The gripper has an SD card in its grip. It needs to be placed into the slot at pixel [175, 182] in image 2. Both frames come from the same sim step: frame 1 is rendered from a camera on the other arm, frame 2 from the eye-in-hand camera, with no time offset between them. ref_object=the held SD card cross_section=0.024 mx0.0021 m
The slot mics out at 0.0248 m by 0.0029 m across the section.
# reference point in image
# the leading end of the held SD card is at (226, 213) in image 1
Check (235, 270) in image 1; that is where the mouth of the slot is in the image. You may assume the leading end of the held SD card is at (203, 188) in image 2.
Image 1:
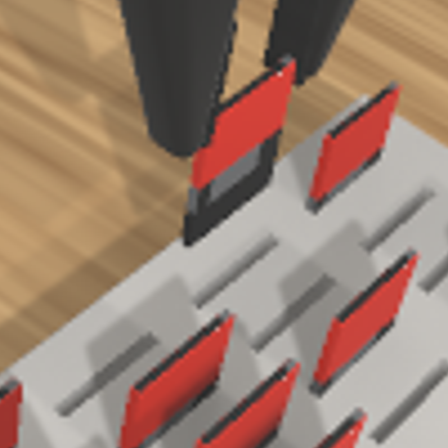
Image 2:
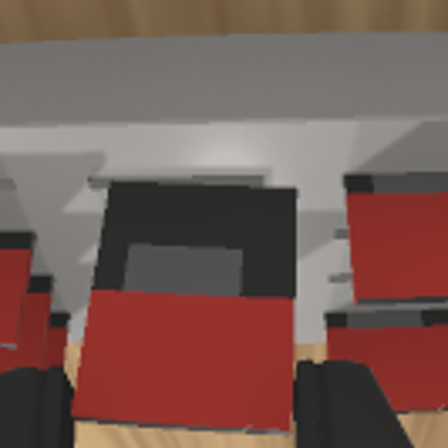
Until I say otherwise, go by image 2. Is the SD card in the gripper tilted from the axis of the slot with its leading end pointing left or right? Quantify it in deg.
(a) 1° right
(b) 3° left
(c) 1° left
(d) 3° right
d

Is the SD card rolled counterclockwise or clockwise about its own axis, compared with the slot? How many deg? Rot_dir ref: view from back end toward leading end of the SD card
clockwise, 1°

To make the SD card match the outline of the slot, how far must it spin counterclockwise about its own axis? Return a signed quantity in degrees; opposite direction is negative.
1

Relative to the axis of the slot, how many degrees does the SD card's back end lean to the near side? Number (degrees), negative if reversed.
-1

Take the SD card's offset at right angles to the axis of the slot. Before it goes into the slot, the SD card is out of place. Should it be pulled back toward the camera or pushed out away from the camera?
Pushed out

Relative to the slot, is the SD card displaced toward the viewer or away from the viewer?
Toward the viewer
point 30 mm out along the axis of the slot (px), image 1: (263, 153)
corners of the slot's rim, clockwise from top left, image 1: (187, 300), (269, 233), (281, 242), (199, 309)
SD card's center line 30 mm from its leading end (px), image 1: (248, 96)
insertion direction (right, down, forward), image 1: [0.02, 0.65, 0.76]
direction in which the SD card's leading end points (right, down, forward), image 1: [0.05, 0.62, 0.78]
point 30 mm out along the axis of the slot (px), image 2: (163, 381)
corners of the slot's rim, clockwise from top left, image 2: (87, 177), (263, 174), (263, 187), (90, 189)
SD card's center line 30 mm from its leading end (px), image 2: (181, 410)
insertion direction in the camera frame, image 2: [0.04, -0.79, 0.61]
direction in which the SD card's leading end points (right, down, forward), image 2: [0.09, -0.80, 0.60]
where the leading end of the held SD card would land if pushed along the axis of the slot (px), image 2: (204, 149)
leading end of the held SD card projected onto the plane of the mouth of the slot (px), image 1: (220, 237)

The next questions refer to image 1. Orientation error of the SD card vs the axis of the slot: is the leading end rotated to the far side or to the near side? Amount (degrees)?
far side, 3°

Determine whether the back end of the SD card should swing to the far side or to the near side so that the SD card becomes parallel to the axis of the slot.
far side
